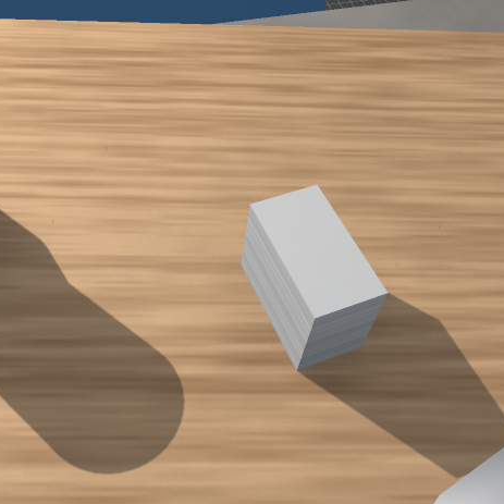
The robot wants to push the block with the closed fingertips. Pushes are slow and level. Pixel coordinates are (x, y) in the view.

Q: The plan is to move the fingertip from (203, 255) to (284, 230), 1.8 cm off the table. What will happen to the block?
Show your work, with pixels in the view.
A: In the view, it goes mostly right.
The center of mass is at (306, 277).
The push's line passes above the center of mass.
Pushing right, above the center of mass, turns it clockwise.
Answer: It slides, and turns clockwise by about 45° (seen from above).
